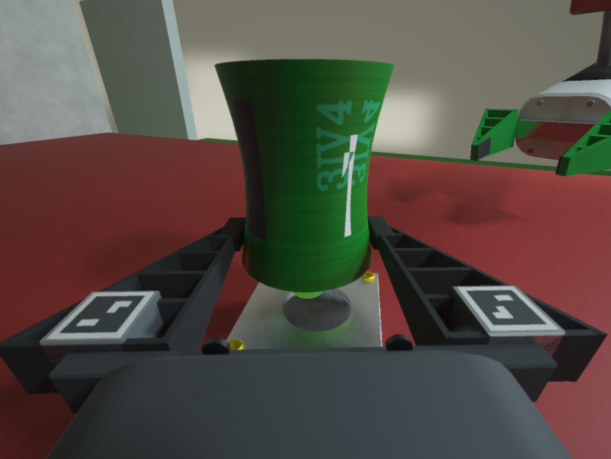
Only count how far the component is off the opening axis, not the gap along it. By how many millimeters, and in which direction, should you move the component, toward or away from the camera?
7.2 mm toward the camera

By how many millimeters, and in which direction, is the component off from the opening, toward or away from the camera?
7.2 mm away from the camera

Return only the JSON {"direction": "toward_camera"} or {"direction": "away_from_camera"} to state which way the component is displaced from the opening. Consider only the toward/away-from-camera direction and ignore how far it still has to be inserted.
{"direction": "away_from_camera"}

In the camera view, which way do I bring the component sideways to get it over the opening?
To the right
